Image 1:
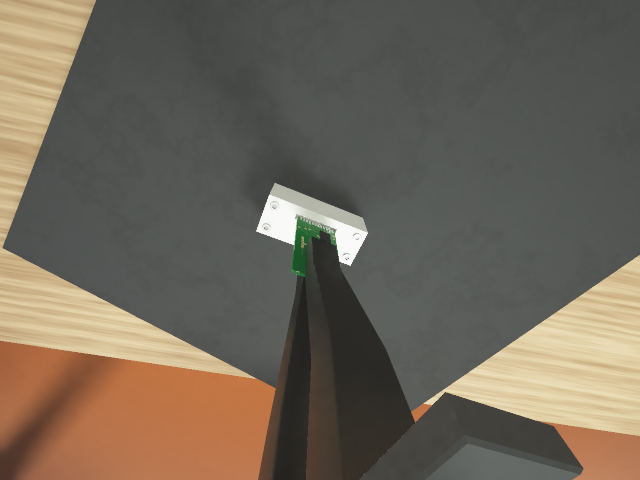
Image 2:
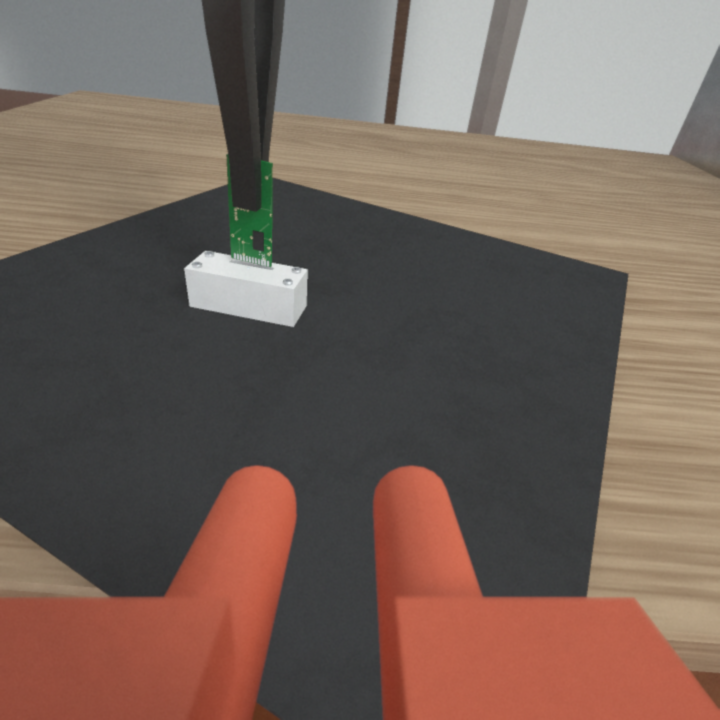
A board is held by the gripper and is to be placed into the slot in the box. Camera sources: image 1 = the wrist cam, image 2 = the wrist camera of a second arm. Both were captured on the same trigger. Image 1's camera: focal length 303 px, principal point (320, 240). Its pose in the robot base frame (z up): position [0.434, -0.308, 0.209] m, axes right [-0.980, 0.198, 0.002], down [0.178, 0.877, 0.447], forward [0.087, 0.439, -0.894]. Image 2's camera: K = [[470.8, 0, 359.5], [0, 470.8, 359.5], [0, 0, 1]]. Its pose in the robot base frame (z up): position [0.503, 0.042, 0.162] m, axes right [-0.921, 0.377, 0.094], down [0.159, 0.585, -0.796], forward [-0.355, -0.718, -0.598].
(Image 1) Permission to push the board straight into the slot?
Not yet. Twist the board 2.5 degrees counterclockwise, as seen from its back end. Then guide it straight in.
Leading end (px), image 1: (315, 224)
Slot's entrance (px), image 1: (315, 224)
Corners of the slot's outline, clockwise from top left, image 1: (296, 213), (337, 229), (334, 234), (294, 218)
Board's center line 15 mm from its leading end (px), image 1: (316, 235)
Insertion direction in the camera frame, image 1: [0.00, -0.45, 0.89]
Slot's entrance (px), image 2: (251, 264)
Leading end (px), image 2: (251, 262)
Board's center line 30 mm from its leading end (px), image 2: (250, 215)
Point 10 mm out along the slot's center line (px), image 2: (250, 249)
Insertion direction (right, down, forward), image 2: [-0.09, 0.80, 0.60]
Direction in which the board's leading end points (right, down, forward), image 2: [-0.12, 0.78, 0.61]
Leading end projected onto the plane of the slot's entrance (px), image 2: (251, 264)
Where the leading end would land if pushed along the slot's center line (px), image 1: (316, 223)
